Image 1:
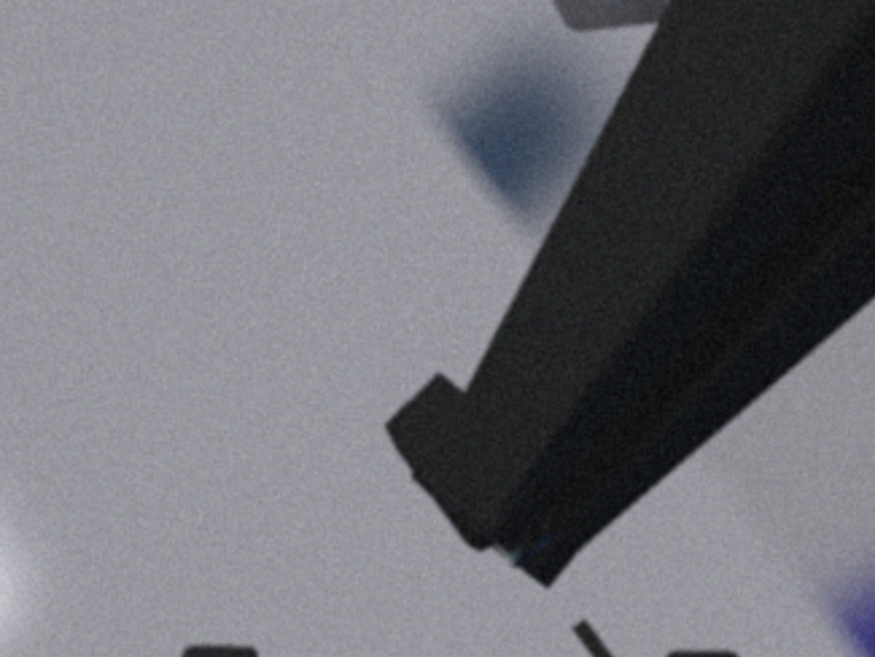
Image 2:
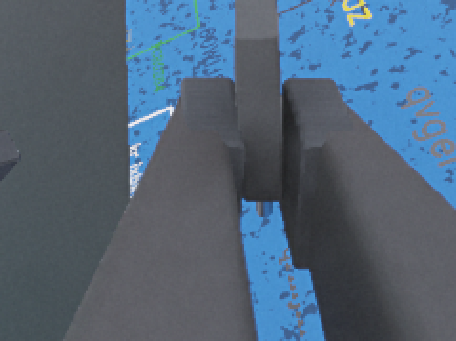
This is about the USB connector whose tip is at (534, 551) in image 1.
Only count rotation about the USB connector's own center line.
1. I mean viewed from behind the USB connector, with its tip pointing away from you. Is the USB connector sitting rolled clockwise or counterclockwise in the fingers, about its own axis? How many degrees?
clockwise, 5°
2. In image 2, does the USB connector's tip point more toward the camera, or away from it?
away
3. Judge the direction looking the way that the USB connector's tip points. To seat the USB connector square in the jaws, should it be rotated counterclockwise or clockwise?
counterclockwise
